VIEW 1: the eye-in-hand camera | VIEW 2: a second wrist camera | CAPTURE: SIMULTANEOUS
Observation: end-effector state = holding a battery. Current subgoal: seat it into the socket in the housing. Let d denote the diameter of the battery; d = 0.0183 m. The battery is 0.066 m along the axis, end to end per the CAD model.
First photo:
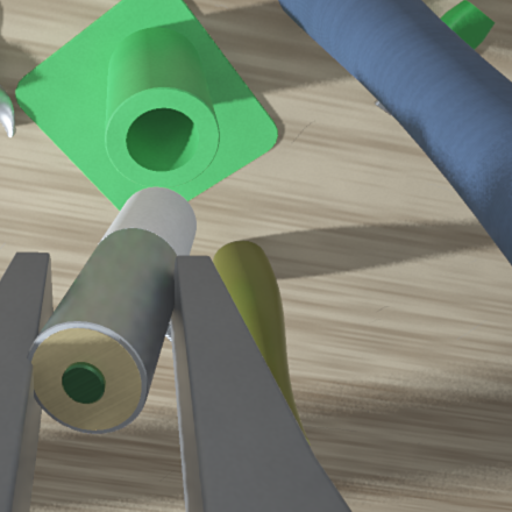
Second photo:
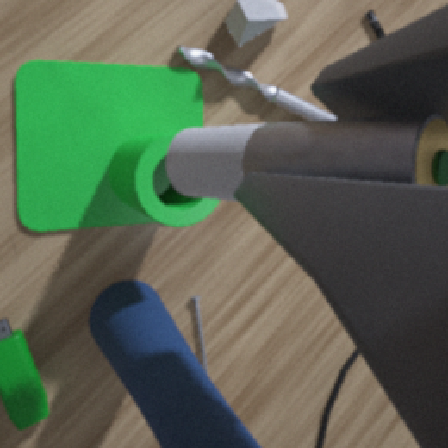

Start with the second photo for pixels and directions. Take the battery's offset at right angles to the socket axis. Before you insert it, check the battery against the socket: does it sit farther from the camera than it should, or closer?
Closer
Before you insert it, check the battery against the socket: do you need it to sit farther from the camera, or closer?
Farther
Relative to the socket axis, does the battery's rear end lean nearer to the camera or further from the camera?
Further
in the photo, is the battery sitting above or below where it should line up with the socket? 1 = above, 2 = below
1
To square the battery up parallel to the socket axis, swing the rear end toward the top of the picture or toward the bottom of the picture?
Down
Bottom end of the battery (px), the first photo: [158, 223]
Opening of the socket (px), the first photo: [162, 140]
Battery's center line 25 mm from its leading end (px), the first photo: [138, 265]
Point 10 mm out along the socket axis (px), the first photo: [164, 159]
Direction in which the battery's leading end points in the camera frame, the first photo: [0.22, -0.26, 0.94]
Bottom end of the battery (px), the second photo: [192, 162]
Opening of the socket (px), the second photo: [181, 179]
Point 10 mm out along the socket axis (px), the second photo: [192, 182]
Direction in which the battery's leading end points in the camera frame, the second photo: [-0.68, 0.00, 0.73]
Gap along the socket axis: 25.7 mm
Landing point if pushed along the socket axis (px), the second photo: [165, 159]
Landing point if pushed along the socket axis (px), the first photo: [154, 167]
